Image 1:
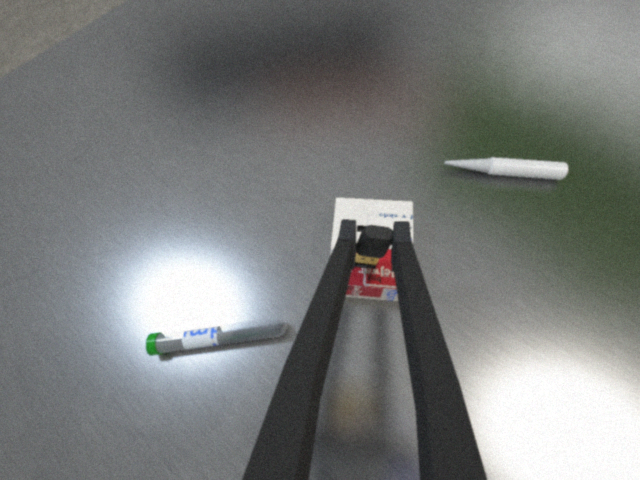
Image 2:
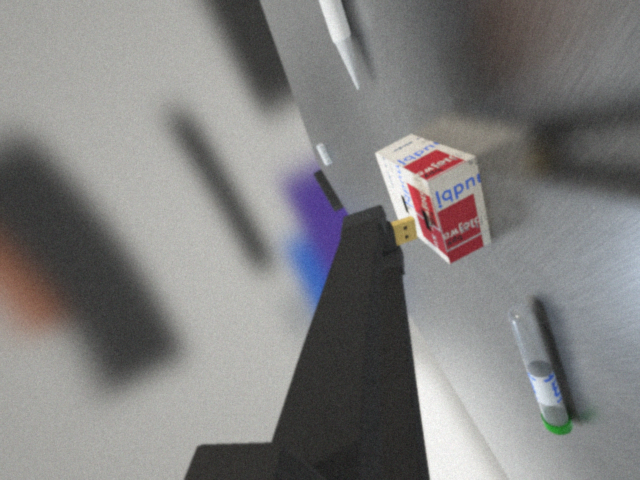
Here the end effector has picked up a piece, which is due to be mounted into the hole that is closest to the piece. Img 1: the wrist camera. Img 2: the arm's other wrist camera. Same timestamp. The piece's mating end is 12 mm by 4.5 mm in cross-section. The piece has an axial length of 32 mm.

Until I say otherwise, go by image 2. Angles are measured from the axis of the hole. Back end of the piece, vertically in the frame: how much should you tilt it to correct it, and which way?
8°, down
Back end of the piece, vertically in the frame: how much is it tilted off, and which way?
8°, up
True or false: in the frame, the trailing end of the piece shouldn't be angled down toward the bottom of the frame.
False
